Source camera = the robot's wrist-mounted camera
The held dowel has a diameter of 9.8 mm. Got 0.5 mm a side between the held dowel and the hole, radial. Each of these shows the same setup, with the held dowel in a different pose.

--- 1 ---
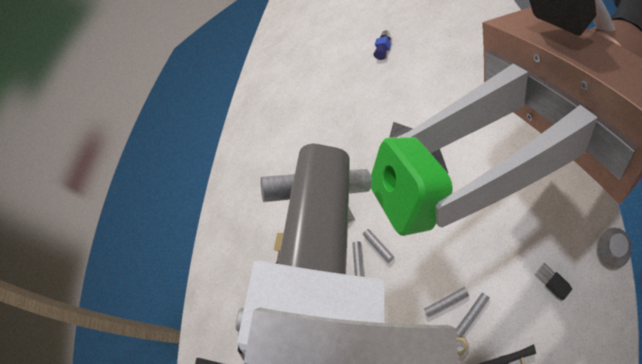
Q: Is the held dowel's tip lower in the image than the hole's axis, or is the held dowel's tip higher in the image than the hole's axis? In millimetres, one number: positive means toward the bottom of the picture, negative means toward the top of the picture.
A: 0

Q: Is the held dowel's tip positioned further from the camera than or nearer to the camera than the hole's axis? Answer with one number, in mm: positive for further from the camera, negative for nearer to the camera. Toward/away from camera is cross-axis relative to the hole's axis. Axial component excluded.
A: 0

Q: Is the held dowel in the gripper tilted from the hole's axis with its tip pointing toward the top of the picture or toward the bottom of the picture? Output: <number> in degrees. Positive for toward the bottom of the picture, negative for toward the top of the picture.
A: 0

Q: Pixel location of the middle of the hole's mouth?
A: (389, 178)

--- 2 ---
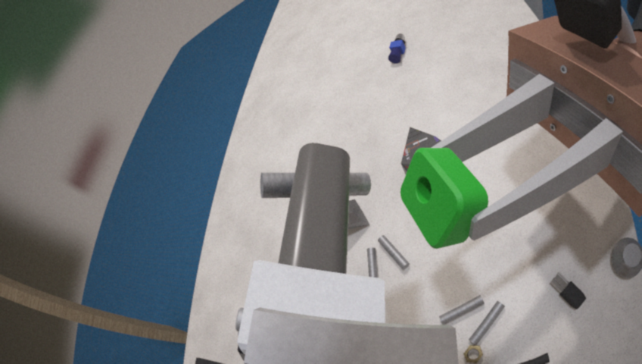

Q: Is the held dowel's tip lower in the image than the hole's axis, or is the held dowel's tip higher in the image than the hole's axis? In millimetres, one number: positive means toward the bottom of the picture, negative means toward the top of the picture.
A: -5

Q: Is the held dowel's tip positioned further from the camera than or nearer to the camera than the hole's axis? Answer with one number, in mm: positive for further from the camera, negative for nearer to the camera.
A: 10

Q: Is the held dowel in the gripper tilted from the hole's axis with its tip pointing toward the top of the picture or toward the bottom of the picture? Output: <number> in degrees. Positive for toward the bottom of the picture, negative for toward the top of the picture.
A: 3

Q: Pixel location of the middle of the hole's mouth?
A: (423, 189)

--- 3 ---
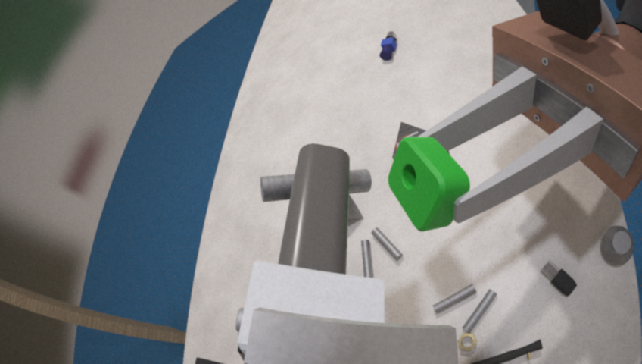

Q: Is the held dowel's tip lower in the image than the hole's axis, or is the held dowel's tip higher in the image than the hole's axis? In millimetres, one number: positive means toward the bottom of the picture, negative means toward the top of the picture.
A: 0

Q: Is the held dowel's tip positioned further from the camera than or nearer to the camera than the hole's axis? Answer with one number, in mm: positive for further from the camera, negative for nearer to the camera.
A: 0

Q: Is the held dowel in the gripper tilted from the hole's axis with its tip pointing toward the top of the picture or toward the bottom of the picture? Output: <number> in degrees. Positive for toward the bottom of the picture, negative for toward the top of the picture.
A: 0

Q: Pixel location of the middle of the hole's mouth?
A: (408, 176)

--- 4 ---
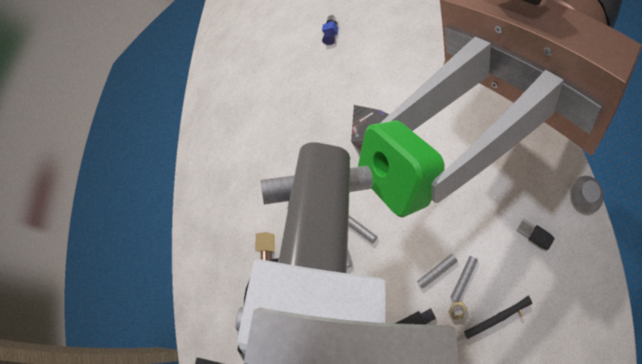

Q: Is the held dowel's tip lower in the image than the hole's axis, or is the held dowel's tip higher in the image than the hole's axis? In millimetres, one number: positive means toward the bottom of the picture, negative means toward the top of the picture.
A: 4

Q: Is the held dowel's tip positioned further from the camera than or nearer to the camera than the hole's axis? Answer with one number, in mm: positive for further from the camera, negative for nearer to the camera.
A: -4

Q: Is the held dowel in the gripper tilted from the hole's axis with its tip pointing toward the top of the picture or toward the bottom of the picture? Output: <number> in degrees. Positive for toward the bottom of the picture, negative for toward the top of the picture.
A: 8

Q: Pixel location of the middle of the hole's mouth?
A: (380, 164)

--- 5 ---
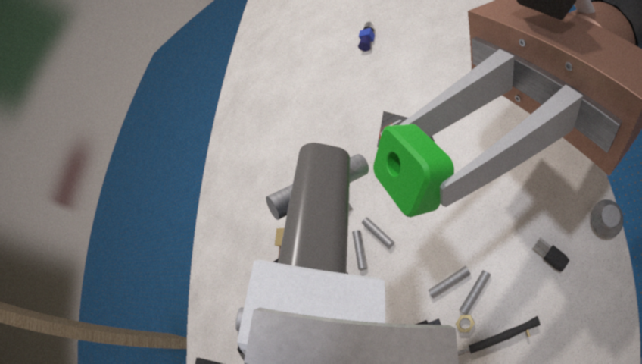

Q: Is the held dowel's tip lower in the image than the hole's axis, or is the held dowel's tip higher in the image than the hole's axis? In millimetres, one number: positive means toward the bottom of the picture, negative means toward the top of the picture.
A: -2

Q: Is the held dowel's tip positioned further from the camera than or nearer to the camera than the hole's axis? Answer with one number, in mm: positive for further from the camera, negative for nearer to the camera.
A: -1

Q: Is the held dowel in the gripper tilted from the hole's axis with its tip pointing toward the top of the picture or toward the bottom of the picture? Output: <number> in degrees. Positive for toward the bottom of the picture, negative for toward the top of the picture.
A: -15

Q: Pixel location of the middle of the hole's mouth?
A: (393, 164)

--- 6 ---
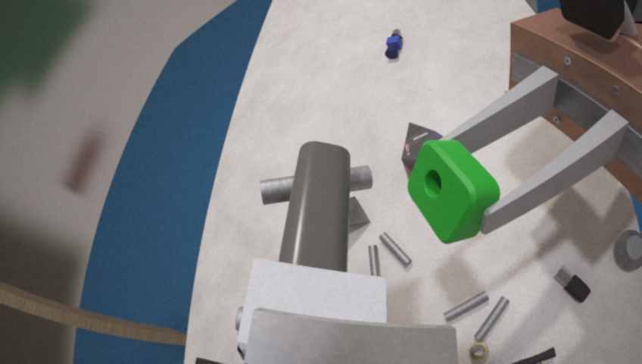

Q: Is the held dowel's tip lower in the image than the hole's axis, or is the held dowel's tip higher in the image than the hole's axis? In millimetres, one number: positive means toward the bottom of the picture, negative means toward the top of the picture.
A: -5

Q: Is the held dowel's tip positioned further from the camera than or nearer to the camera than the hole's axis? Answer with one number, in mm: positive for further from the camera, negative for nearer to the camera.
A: 12

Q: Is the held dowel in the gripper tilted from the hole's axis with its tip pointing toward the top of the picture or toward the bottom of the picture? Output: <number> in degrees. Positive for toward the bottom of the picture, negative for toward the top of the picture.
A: -3

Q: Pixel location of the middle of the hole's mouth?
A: (432, 183)
